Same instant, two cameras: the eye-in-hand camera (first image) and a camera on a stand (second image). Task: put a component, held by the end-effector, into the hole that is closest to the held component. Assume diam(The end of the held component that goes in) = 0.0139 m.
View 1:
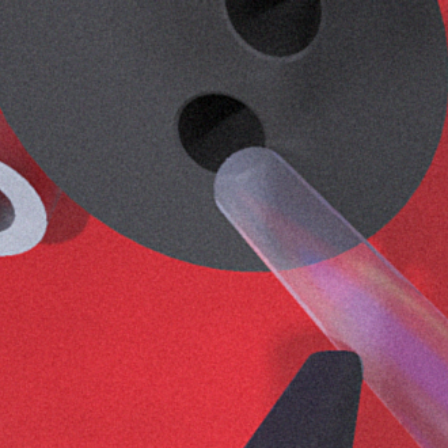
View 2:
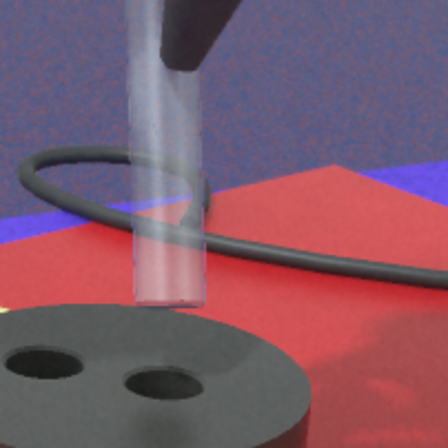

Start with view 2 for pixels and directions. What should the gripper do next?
Tilt the component's tail end 5° right and 25° toward the camera, pivoting on its leading end. Shift the component 5.4 mm toward the camera. Then guide it straight in.
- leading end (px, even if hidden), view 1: (251, 184)
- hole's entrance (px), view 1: (222, 138)
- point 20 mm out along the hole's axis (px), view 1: (216, 194)
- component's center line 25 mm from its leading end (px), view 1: (321, 259)
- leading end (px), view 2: (170, 307)
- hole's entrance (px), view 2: (164, 382)
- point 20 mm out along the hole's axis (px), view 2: (170, 287)
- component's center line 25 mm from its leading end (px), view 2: (166, 179)
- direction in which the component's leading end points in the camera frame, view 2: [0.03, 1.00, 0.05]
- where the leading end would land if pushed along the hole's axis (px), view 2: (167, 371)
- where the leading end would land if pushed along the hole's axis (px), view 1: (252, 147)

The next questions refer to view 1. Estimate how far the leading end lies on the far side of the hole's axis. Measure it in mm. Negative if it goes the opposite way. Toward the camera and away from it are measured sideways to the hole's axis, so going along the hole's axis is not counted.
+0.5

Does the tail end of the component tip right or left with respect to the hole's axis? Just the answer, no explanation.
right

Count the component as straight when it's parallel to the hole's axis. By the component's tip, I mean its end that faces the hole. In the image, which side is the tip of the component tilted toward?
Left
